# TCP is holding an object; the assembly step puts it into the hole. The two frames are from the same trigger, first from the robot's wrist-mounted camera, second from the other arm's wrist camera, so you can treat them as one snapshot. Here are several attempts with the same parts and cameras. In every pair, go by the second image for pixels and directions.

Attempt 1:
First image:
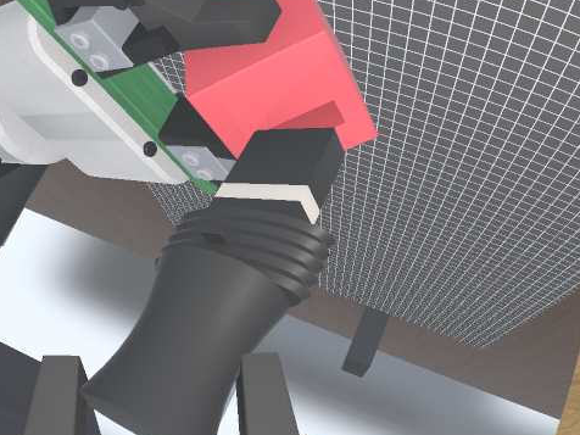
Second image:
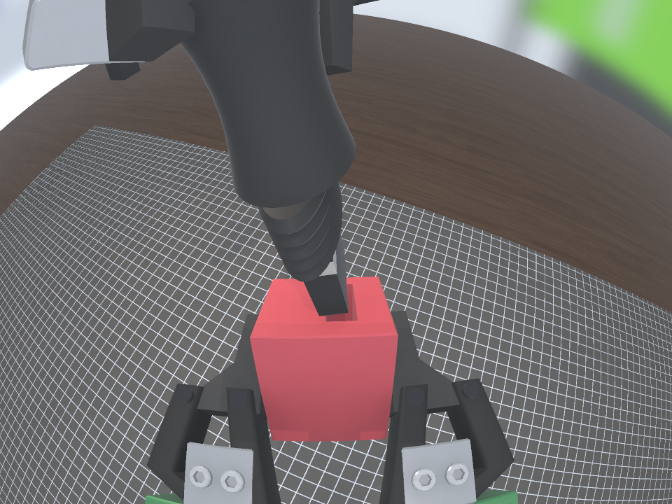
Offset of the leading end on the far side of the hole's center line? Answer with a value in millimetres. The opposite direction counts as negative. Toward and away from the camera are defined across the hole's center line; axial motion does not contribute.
0.1
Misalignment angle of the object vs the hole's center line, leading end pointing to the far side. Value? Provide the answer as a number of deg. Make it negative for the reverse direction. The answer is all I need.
30
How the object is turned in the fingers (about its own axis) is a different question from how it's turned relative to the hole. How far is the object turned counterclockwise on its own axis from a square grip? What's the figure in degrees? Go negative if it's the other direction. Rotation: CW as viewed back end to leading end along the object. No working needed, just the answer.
33
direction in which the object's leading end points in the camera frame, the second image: [0.18, 0.64, 0.75]
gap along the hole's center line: 5.3 mm

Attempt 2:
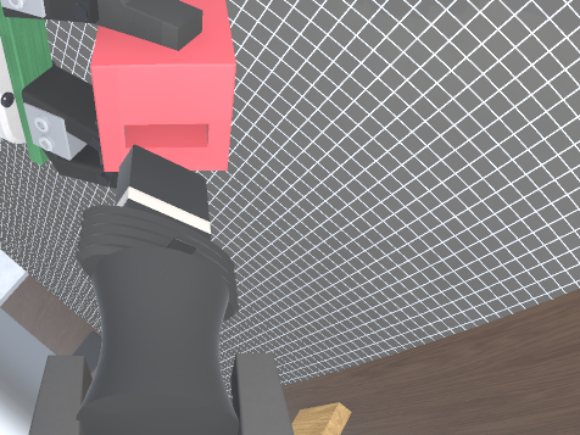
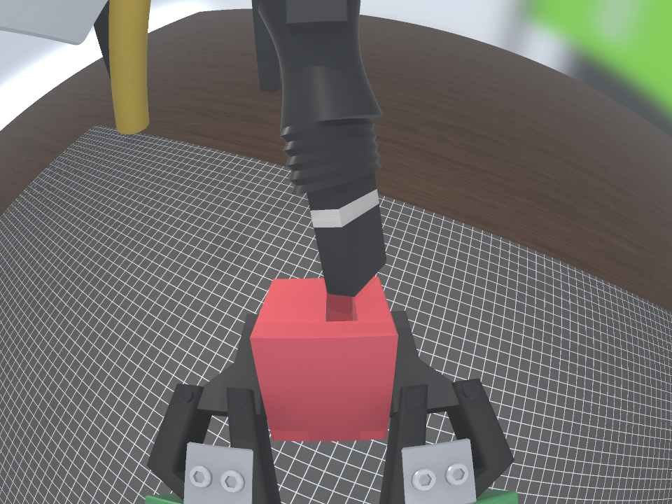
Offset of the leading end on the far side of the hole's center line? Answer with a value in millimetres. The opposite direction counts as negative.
-0.7
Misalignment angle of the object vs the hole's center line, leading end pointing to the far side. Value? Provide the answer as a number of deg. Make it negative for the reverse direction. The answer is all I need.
0
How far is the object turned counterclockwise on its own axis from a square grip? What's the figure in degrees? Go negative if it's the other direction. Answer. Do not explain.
-31
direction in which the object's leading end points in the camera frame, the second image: [0.17, 0.93, 0.33]
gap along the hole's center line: 7.0 mm

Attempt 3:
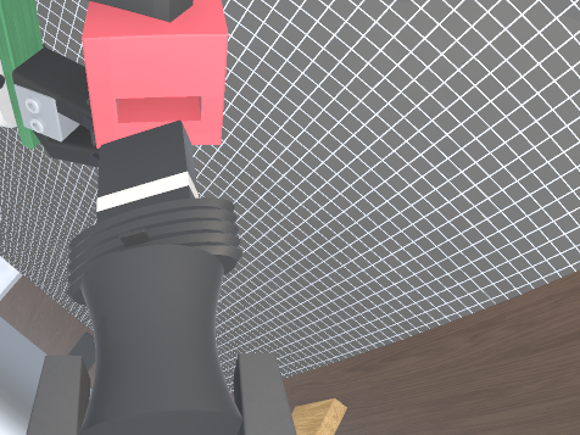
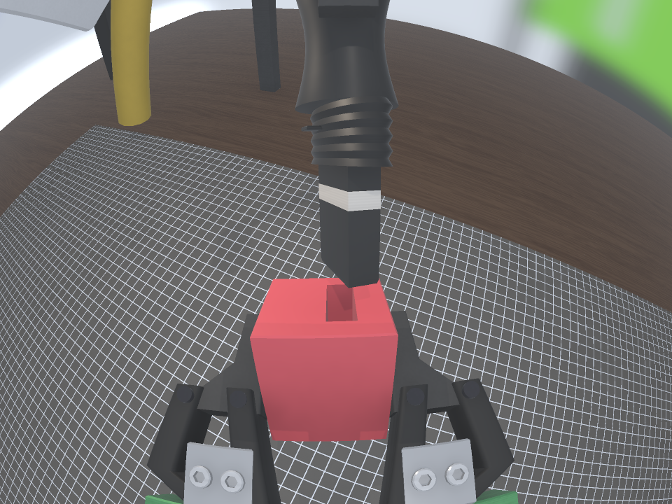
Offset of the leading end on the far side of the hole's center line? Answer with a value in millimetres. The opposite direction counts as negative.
-3.2
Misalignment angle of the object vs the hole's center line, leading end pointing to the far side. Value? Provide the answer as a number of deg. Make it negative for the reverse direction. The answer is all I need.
-2
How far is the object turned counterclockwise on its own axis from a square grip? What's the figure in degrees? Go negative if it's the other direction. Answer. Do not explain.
19
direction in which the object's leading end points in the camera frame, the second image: [0.02, 0.95, 0.30]
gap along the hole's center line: 10.0 mm

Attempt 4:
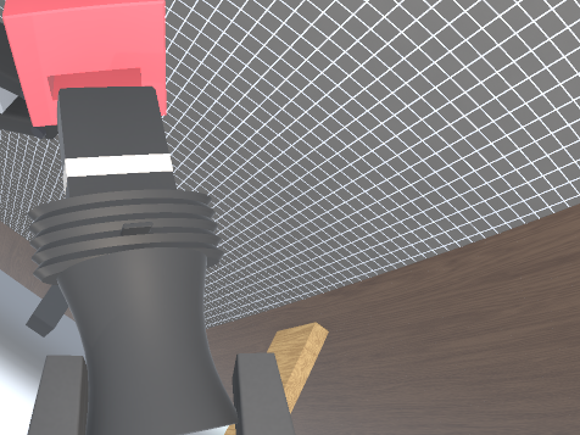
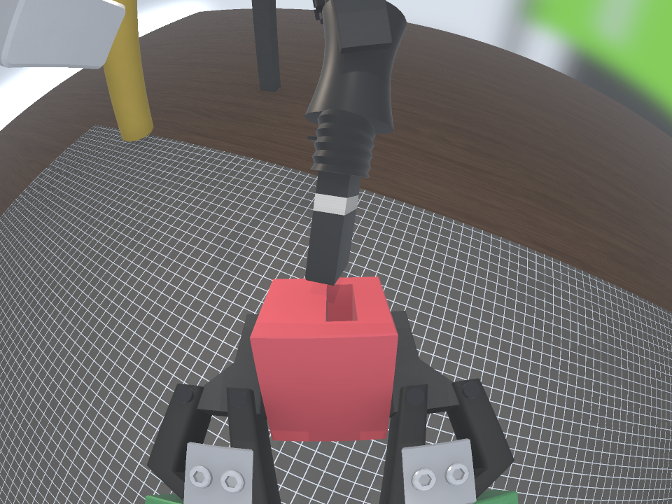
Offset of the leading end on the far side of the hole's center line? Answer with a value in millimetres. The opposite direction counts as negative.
2.4
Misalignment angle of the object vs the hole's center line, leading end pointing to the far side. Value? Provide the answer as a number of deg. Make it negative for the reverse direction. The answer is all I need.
-5
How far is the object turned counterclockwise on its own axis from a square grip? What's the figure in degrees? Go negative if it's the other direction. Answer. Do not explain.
-14
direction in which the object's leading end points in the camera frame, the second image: [-0.14, 0.96, 0.24]
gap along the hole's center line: 7.4 mm

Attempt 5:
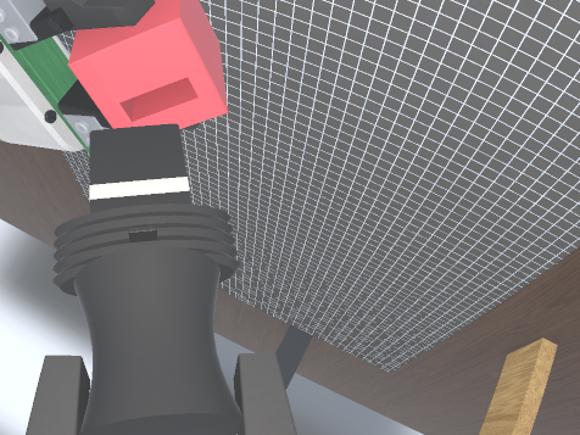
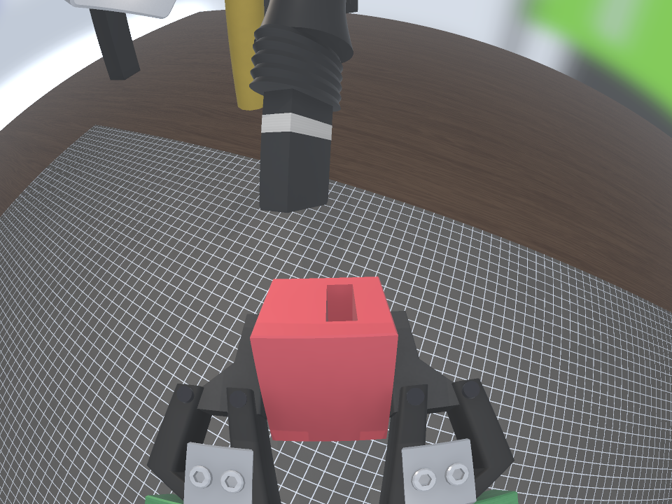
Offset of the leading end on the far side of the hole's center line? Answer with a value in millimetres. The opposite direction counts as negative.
-0.4
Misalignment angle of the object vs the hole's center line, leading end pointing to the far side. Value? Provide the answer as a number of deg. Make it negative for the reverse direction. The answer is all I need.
-4
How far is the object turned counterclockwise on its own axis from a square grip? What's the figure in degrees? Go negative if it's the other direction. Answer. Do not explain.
0
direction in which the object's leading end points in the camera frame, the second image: [-0.05, 0.96, 0.26]
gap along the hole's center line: 25.7 mm
